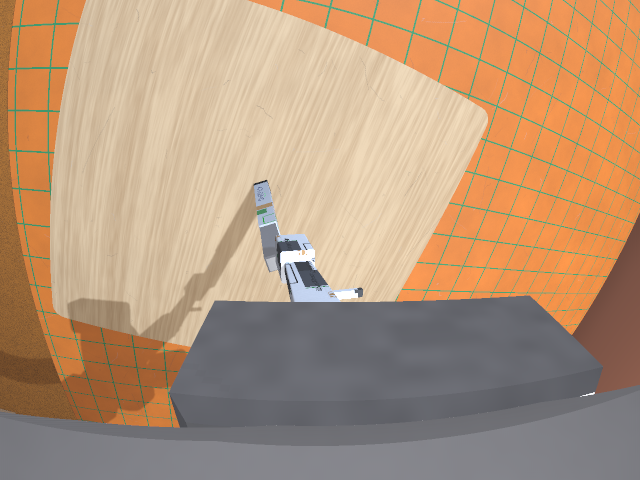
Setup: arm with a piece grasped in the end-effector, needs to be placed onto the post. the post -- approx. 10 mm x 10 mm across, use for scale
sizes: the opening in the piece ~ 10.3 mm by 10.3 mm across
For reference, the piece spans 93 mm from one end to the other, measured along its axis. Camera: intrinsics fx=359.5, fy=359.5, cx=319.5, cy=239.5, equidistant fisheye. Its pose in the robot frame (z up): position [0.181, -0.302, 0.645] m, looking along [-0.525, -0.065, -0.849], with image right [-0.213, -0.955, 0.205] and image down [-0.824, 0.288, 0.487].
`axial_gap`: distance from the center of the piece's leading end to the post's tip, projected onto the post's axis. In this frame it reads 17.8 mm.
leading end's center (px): (290, 248)
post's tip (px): (275, 263)
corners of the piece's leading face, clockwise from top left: (274, 235), (305, 233), (305, 261), (275, 264)
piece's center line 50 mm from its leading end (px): (312, 298)
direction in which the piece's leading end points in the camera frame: [-0.22, -0.31, 0.92]
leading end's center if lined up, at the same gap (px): (279, 283)
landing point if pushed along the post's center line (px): (285, 230)
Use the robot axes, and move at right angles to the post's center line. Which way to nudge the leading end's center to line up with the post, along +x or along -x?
-x
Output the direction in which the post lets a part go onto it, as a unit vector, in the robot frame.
[0.00, 0.00, -1.00]
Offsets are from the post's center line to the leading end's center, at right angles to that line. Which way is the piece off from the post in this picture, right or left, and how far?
Right, 9 mm
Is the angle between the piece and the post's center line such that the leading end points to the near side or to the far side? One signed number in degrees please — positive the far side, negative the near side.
11
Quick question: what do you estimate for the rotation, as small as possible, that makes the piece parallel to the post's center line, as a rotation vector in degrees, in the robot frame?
[-4, -10, 0]
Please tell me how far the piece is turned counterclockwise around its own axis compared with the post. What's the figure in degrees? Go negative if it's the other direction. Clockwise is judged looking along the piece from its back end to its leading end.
-15
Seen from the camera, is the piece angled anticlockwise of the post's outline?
No
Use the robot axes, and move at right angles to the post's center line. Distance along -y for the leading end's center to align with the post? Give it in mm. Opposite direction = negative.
-10
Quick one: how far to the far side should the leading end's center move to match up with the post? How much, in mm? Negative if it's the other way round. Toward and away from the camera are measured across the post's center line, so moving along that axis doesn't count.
18
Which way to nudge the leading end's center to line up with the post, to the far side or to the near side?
far side
